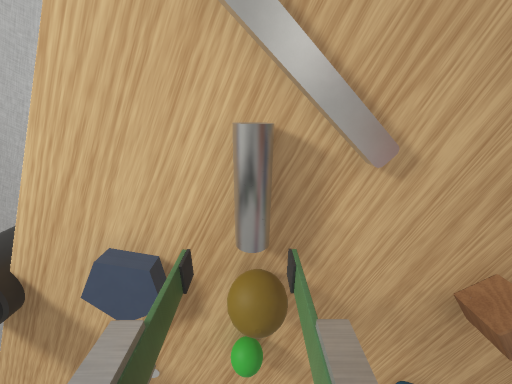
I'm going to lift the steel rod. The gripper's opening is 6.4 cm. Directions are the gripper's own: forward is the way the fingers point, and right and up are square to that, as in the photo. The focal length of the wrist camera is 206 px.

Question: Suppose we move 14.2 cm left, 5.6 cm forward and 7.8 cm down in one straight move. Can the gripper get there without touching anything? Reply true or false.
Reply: false
